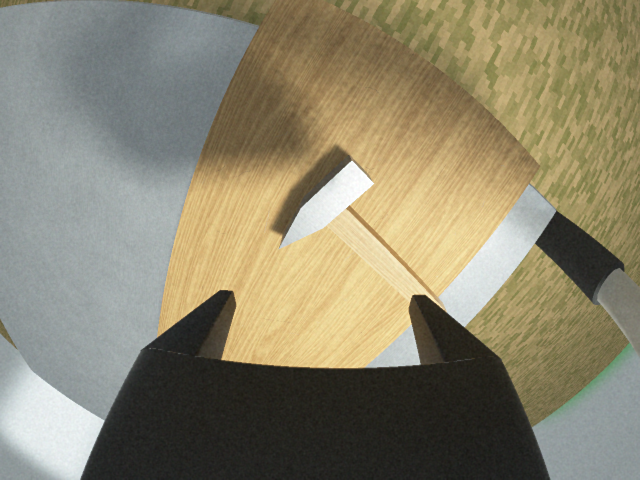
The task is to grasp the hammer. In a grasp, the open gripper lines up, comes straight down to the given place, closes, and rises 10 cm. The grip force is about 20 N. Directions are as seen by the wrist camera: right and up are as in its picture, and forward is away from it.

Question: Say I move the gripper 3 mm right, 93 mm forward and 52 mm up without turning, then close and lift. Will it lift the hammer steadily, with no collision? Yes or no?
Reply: Yes

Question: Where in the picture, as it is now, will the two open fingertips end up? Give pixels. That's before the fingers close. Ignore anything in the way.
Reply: (271, 213) and (378, 215)
